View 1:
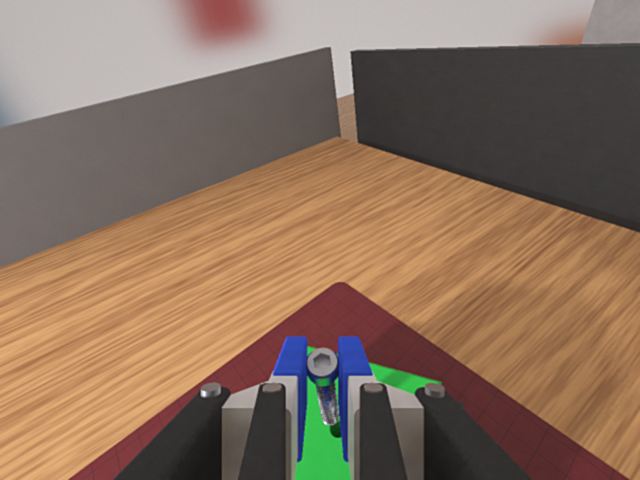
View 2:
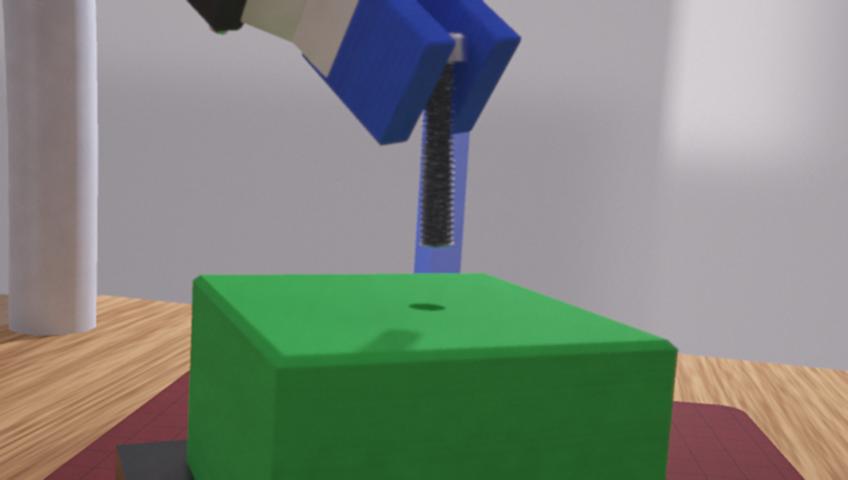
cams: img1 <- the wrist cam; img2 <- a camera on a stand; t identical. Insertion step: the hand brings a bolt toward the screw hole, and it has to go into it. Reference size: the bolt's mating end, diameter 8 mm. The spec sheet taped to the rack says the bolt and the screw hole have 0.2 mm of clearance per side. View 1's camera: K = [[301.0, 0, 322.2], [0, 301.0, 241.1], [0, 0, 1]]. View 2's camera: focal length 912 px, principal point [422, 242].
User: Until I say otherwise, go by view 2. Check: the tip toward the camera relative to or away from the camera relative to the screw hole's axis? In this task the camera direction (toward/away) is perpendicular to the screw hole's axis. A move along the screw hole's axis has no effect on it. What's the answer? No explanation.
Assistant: away

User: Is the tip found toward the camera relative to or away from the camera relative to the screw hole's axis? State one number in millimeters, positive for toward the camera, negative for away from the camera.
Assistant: -1

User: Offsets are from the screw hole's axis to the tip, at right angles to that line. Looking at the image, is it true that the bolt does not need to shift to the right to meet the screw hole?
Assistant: Yes

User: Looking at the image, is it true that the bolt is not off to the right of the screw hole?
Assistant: No

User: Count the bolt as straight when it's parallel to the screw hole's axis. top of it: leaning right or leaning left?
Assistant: left

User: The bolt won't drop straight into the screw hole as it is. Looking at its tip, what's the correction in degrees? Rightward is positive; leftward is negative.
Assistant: -3°

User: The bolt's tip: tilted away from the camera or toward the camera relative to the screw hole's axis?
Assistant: away
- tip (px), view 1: [330, 416]
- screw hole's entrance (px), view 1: [338, 428]
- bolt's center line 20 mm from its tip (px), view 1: [327, 395]
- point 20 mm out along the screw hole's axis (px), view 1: [332, 409]
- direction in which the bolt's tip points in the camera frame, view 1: [0.08, 0.79, 0.61]
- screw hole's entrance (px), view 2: [426, 307]
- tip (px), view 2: [436, 244]
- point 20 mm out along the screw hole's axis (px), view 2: [432, 217]
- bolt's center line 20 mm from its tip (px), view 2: [437, 154]
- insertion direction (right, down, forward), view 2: [-0.06, 0.99, 0.12]
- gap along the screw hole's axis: 14 mm
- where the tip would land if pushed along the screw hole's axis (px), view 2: [432, 306]
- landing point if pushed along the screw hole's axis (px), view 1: [334, 428]

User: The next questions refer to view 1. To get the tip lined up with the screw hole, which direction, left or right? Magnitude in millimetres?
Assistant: 2 mm right

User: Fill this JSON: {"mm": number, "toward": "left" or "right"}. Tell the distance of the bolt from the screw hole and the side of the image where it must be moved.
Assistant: {"mm": 2, "toward": "right"}
